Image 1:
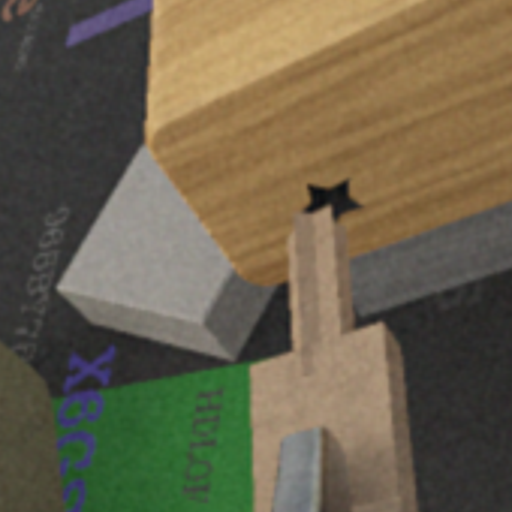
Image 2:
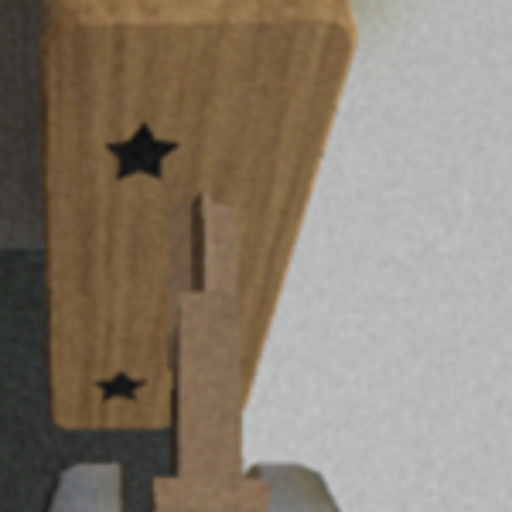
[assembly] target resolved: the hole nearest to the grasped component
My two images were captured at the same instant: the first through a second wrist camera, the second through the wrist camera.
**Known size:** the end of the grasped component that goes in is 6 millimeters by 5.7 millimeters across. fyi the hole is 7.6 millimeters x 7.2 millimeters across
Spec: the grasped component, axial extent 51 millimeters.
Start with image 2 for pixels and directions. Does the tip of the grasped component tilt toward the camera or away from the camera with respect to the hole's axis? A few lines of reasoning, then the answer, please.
Tip at (200, 213)
20 mm back along its center line: (202, 389)
If it were straight, that would be at (219, 392)
The difference has a component of 4.7 px toward the camera
At about 6.8 px/mm, that's 4.7 / 6.8 = 0.7 mm
Its tail end leans asin(0.7 / 20) = 2° that way, so its tip points away from the camera
Answer: Away
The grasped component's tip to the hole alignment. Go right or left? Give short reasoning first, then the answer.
Tip at (200, 213), hole at (141, 154)
Gap along the axis ≈ 7.7 mm
Pushed straight in, it lands at (194, 153)
Its miss has a component of 53.2 px right
Scale that way ≈ 10.52 px/mm
Offset = 53.2 / 10.52 = 5.1 mm
Answer: Left
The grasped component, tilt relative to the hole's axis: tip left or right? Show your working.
Tip at (200, 213)
20 mm back along its center line: (202, 389)
If it were straight, that would be at (219, 392)
The difference has a component of 17.2 px left
At about 12.17 px/mm, that's 17.2 / 12.17 = 1.4 mm
Its tail end leans asin(1.4 / 20) = 4° that way, so its tip points right
Answer: Right
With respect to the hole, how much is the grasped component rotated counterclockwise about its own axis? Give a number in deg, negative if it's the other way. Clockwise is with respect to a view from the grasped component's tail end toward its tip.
3
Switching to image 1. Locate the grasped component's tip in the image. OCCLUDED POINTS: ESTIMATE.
(315, 225)
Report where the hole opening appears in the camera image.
(330, 203)
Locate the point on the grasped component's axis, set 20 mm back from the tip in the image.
(326, 398)
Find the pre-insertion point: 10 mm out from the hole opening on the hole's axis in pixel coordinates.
(335, 273)
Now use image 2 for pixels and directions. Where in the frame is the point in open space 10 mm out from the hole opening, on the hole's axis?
(147, 233)
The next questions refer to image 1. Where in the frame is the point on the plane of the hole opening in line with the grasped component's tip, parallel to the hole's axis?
(312, 170)
